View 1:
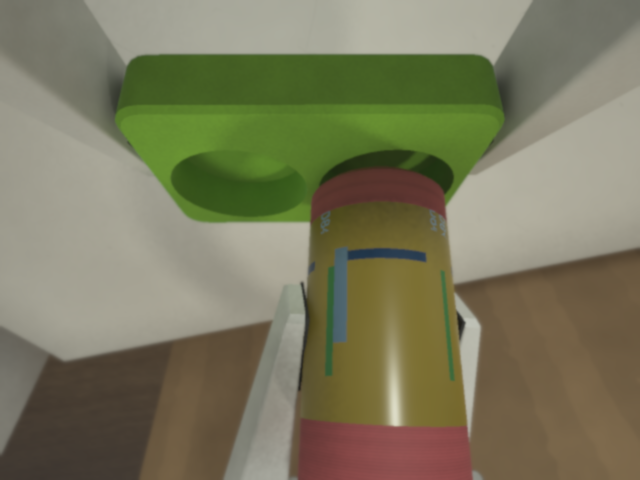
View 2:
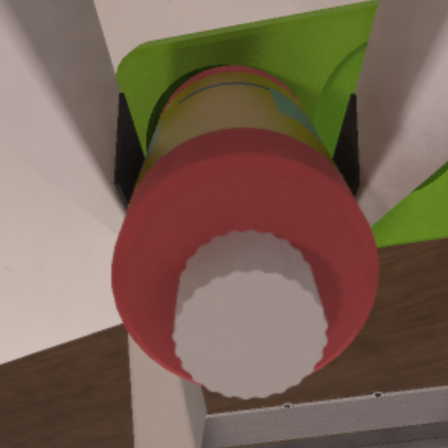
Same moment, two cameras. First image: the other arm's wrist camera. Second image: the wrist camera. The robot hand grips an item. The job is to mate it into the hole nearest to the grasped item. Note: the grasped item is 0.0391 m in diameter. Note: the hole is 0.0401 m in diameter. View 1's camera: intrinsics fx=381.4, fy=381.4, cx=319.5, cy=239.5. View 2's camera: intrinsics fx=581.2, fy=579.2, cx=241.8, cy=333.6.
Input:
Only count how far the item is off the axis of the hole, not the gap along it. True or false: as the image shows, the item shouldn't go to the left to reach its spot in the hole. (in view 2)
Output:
False
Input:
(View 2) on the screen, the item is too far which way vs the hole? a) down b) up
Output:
b
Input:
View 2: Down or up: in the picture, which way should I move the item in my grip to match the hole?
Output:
down
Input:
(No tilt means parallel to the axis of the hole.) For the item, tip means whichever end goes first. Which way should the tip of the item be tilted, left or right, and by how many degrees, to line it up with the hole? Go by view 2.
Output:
Right, 2 degrees
